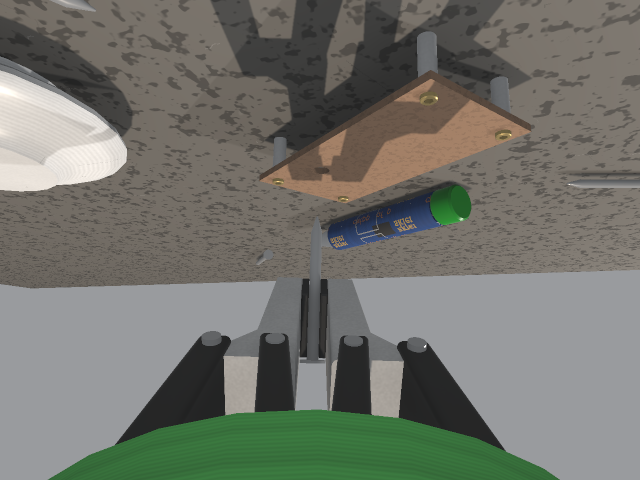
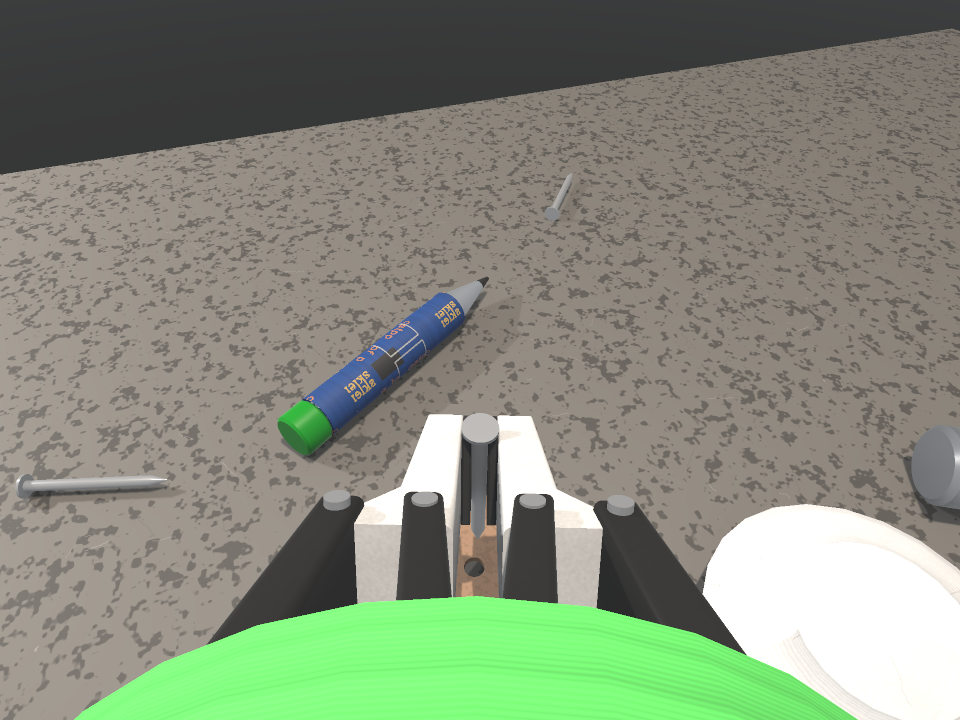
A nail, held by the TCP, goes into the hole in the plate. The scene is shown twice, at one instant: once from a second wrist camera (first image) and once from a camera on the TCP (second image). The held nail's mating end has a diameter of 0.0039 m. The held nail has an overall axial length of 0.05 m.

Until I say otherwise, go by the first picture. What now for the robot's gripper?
It's lined up and straight, so guide it straight in.

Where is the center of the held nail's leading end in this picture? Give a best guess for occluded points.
(317, 216)

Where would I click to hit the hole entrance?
(320, 170)

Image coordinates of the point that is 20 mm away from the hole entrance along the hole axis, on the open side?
(319, 223)

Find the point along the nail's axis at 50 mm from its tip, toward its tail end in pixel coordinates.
(312, 362)

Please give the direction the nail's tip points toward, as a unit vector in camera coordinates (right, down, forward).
[0.03, -0.97, 0.24]

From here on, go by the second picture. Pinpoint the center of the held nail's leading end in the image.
(477, 538)

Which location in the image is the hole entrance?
(474, 566)

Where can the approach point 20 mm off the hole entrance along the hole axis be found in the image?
(474, 533)

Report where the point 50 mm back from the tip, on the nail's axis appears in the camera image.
(480, 428)

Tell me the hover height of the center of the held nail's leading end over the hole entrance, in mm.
17.6 mm

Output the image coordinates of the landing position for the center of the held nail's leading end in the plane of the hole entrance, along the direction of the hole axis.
(477, 566)

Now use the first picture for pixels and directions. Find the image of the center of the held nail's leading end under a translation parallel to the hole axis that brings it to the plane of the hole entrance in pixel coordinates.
(318, 170)
